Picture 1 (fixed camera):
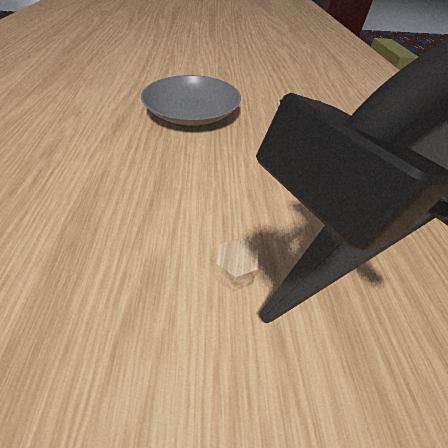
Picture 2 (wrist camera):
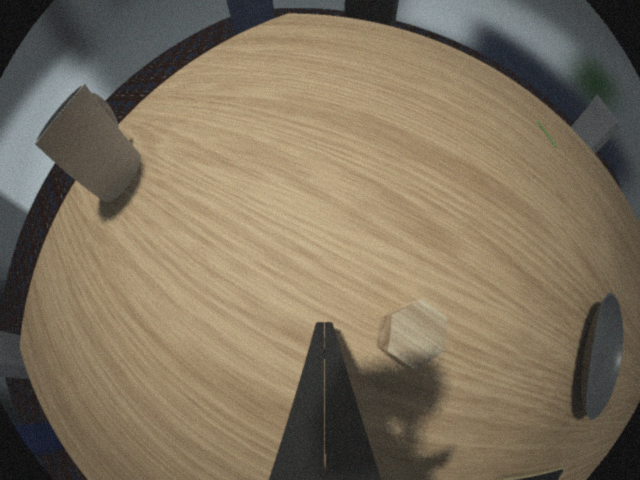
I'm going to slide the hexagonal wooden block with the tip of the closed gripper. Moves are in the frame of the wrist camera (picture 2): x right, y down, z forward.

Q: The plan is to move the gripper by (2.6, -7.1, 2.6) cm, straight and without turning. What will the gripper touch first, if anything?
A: Nothing
